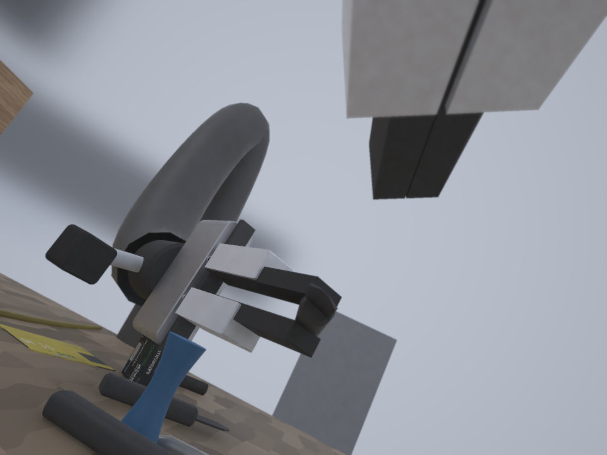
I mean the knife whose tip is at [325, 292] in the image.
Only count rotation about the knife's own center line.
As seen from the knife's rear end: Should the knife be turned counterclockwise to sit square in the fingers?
no
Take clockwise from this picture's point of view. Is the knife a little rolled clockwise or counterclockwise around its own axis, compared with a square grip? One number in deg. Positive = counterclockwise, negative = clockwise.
-17
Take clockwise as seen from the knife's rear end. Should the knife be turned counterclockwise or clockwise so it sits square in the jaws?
clockwise
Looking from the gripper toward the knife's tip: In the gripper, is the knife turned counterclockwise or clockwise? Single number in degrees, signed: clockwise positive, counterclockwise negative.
-17
